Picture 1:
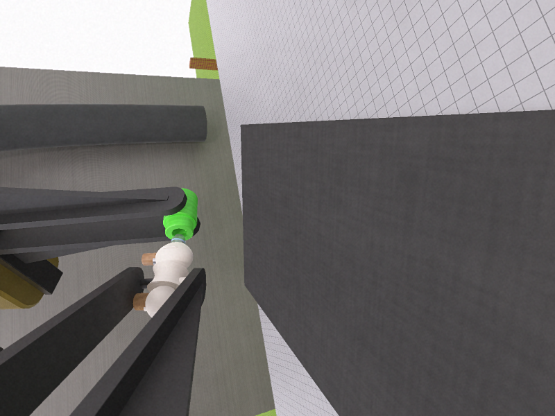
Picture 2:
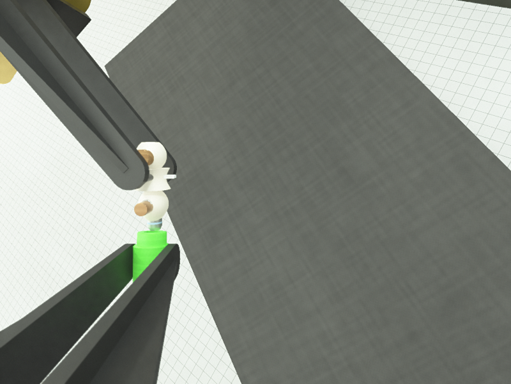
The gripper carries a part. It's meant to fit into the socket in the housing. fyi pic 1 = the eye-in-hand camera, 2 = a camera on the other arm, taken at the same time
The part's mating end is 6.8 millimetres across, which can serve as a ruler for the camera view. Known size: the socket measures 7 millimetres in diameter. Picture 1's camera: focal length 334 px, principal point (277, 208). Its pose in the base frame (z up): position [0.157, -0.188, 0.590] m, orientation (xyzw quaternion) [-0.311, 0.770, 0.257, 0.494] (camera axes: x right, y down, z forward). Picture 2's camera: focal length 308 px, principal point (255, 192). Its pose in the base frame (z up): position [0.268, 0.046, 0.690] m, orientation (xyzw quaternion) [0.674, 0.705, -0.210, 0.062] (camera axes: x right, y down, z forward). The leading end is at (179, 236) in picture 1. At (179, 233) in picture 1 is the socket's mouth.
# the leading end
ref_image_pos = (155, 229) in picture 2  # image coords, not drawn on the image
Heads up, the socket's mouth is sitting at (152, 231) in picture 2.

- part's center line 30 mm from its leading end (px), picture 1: (165, 292)
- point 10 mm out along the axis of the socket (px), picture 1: (178, 250)
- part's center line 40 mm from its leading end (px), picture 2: (150, 143)
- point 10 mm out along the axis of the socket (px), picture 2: (152, 210)
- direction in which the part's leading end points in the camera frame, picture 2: [0.01, 0.99, 0.13]
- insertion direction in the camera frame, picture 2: [-0.01, 1.00, -0.02]
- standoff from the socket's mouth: 1 mm
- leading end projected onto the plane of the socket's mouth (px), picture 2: (155, 231)
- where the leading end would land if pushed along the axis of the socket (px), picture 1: (179, 235)
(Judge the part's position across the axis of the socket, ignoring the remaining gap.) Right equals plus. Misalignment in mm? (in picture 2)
1 mm
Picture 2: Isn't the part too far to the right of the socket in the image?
Yes
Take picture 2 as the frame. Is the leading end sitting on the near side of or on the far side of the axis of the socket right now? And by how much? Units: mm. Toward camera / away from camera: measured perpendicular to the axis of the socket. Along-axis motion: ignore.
near side, 1 mm
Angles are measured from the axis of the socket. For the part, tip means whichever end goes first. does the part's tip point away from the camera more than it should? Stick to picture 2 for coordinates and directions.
yes
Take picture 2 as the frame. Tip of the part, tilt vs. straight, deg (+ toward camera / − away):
-8°
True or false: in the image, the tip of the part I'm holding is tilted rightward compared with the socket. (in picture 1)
True
